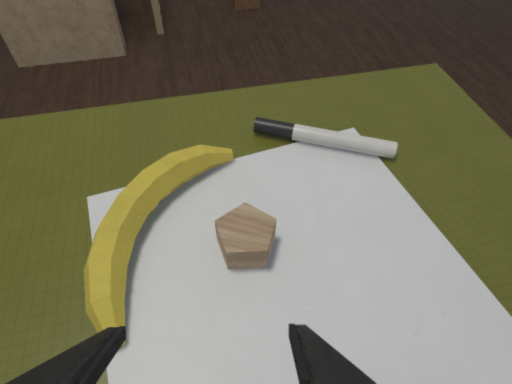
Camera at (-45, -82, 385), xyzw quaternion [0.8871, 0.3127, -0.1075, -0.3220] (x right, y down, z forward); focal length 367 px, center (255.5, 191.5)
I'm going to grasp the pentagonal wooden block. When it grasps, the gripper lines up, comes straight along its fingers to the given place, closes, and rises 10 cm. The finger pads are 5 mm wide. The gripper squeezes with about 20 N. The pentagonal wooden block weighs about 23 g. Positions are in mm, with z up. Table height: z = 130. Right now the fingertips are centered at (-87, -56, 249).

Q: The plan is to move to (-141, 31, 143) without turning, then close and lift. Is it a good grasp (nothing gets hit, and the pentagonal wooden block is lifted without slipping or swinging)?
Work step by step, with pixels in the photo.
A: Open fingertips: (208, 244) and (285, 244)
Their height above the table: 13 mm
Way in: clear.
The fingers overlap it by 19 mm from their tips.
Width at the pads: 38 mm
Once gripped, the pads press on it about 20° from head-on.
Weight: about 23 g
Center of mass: (246, 237)
The pads can hold that.
Answer: Yes

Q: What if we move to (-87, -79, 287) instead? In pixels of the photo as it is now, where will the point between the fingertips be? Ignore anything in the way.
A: (131, 350)

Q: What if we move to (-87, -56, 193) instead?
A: (218, 371)

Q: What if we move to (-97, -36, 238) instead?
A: (225, 287)

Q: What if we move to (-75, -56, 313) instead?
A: (220, 263)
